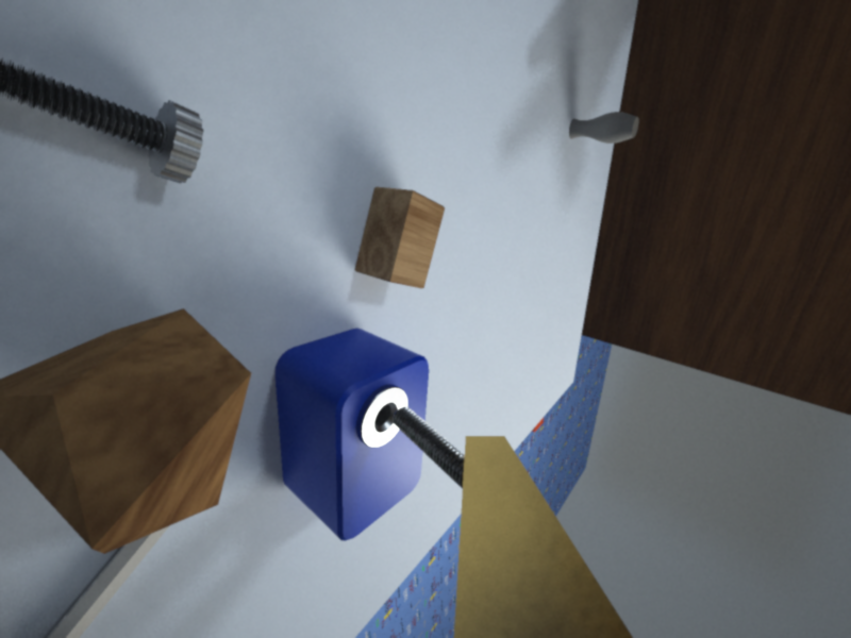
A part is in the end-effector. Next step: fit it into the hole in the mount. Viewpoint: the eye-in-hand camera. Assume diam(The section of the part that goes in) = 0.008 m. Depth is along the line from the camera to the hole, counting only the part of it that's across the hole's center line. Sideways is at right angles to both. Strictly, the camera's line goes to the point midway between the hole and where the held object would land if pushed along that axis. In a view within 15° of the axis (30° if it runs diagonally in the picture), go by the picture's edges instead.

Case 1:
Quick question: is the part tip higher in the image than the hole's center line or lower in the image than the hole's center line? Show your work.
Leading end at (400, 415), hole at (386, 417)
Gap along the axis ≈ 7.7 mm
Pushed straight in, it lands at (386, 406)
Its miss has a component of 9.0 px toward the top of the picture
Scale that way ≈ 2.77 px/mm
Offset = 9.0 / 2.77 = 3.2 mm
Answer: higher

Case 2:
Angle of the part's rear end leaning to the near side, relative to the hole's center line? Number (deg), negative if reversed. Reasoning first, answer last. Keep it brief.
Leading end at (400, 415)
30 mm back along its center line: (457, 466)
If it were straight, that would be at (470, 456)
The difference has a component of 5.3 px to the near side
At about 1.32 px/mm, that's 5.3 / 1.32 = 4.0 mm
Its rear end leans asin(4.0 / 30) = 8° that way, so its leading end points to the far side
Answer: 8

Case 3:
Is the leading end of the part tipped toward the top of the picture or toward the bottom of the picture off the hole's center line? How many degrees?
up, 8 degrees

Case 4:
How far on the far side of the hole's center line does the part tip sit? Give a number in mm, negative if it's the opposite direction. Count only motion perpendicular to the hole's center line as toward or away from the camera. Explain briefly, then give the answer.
Leading end at (400, 415), hole at (386, 417)
Gap along the axis ≈ 7.7 mm
Pushed straight in, it lands at (386, 406)
Its miss has a component of 5.7 px to the near side
Scale that way ≈ 1.57 px/mm
Offset = 5.7 / 1.57 = 3.6 mm
Answer: -3.6

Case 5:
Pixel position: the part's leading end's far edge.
(406, 419)

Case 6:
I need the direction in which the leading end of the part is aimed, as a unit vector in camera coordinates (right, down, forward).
[-0.61, -0.32, 0.73]

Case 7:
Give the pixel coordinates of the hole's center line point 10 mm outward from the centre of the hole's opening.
(405, 429)

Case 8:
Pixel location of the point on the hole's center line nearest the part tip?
(401, 426)
